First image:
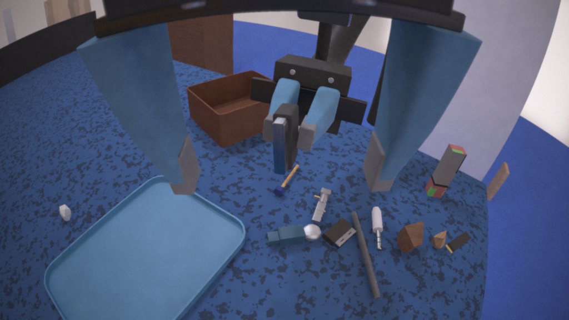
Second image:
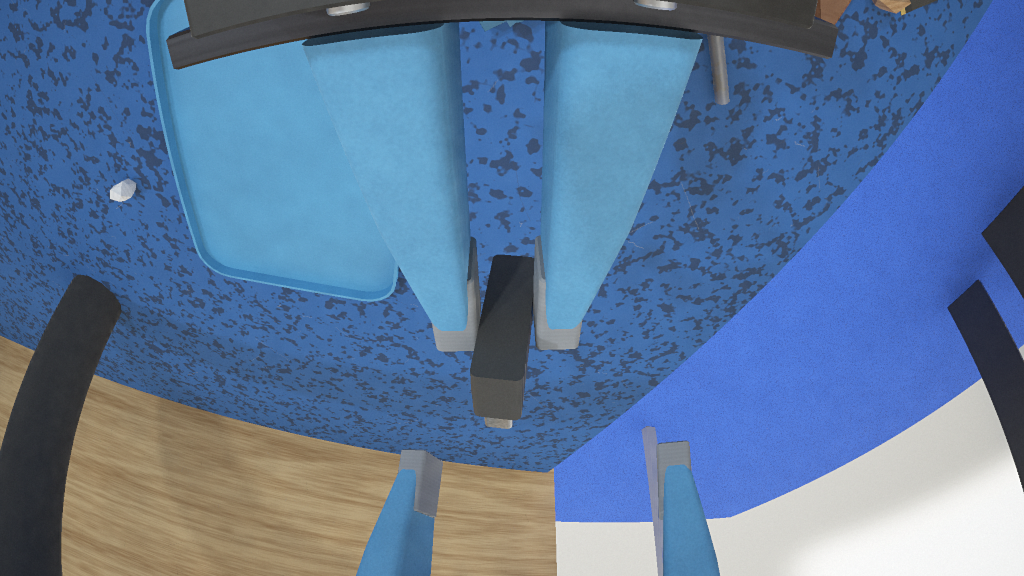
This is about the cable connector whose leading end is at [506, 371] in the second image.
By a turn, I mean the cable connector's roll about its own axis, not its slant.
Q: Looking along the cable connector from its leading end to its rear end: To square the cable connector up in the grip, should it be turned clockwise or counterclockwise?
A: Clockwise

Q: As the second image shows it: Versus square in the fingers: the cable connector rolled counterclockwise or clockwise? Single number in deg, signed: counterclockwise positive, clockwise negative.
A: -8

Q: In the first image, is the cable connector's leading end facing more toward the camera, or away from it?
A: Toward
